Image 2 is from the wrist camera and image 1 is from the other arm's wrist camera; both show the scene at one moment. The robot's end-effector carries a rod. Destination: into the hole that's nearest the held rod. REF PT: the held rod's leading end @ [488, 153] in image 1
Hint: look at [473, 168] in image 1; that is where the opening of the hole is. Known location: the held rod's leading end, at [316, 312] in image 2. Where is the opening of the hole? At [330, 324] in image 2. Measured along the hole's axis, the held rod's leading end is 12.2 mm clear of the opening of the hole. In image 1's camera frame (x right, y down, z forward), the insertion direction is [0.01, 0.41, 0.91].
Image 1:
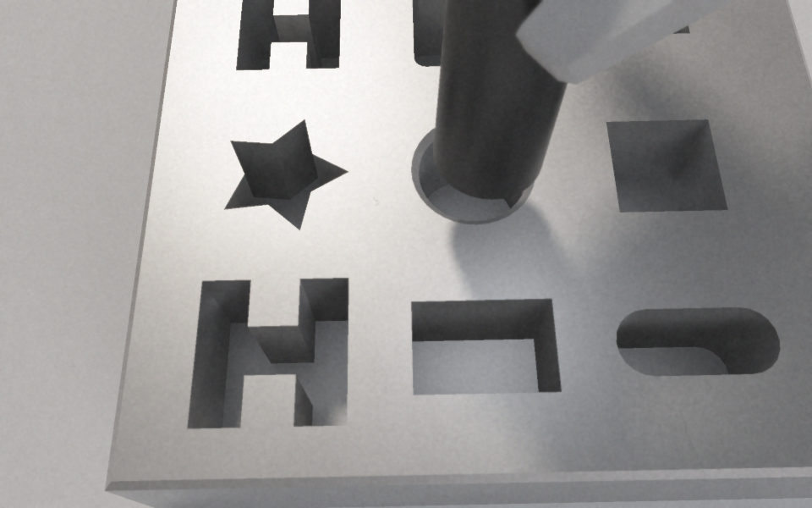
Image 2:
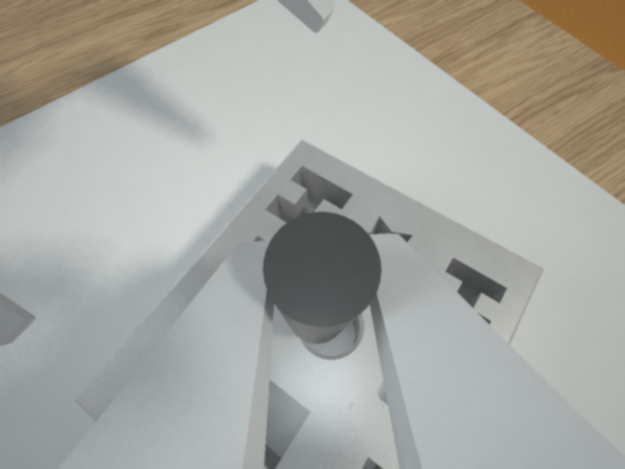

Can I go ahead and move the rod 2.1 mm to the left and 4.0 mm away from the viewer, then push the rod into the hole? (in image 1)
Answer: No. Swing the rod's top 5 degrees toward the viewer, pivoting on its leading end. Then make that move, and guide it straight in.
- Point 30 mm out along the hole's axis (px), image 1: [487, 60]
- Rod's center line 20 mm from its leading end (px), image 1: [504, 67]
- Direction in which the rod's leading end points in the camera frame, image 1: [-0.02, 0.48, 0.88]
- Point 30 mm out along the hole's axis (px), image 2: [332, 304]
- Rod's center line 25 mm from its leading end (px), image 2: [318, 298]
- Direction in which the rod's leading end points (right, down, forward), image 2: [0.00, 0.35, 0.94]
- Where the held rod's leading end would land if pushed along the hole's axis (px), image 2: [317, 320]
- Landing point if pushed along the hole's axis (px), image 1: [482, 190]
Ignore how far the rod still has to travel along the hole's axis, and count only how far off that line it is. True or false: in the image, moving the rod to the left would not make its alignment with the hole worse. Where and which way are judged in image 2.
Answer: False
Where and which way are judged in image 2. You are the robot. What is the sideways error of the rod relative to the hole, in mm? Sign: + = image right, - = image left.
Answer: -4.3 mm
